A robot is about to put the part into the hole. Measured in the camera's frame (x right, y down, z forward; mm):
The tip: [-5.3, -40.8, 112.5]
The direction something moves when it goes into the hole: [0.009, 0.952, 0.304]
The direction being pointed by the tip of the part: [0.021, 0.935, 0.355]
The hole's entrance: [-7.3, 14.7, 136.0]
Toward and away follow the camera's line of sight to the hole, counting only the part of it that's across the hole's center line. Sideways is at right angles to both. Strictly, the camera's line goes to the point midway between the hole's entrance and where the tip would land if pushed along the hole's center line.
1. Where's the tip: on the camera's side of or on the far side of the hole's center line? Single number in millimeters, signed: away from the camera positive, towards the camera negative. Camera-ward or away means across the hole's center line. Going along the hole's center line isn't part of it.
-5.7
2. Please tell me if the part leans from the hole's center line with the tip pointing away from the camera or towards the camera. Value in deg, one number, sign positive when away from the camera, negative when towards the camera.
3
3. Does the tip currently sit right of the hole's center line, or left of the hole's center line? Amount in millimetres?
Right, 2.3 mm
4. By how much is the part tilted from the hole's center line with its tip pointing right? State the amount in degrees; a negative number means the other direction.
1
